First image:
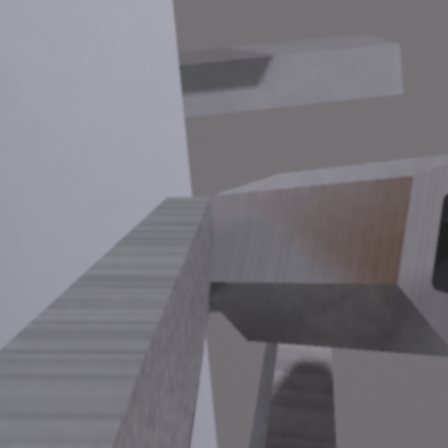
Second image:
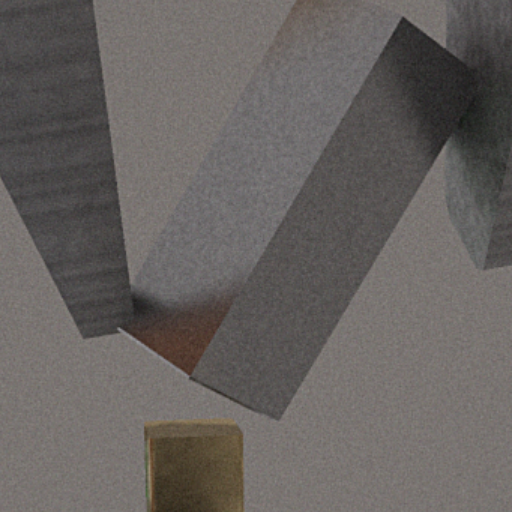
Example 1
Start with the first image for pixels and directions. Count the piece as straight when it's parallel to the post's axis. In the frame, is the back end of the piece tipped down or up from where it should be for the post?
down

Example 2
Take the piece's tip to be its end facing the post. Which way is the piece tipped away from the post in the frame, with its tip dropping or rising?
rising

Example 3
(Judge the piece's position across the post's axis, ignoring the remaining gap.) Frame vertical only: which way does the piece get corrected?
Toward the top

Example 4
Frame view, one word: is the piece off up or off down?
down

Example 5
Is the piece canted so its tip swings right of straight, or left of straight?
Left

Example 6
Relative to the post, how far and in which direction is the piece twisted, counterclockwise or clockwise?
It's twisted 10.5° clockwise.
